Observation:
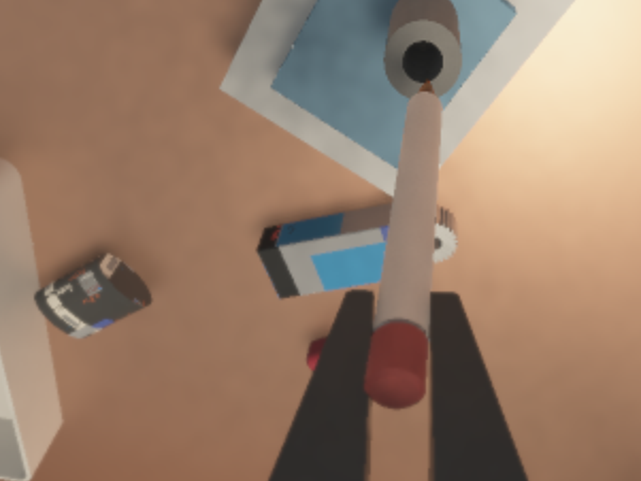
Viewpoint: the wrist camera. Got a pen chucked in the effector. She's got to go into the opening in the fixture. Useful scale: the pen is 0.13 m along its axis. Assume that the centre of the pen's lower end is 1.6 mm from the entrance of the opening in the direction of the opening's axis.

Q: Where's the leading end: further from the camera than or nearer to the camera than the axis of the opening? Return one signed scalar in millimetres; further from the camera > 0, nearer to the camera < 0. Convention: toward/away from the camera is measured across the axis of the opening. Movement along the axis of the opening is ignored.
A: 5.0
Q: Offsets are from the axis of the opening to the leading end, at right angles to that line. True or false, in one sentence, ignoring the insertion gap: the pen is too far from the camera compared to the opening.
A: True, it is too far from the camera.
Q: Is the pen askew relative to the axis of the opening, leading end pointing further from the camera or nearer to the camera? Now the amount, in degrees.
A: nearer, 2 deg
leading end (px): [427, 80]
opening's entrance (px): [422, 62]
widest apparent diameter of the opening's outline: 42 px
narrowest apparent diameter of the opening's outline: 41 px
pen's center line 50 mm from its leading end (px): [419, 157]
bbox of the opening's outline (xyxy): [402, 40, 443, 83]
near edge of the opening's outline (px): [423, 40]
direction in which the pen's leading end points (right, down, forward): [0.07, -0.69, 0.72]
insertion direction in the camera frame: [0.03, -0.67, 0.74]
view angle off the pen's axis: 22 deg
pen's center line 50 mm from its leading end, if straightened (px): [426, 152]
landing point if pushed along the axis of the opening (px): [427, 78]
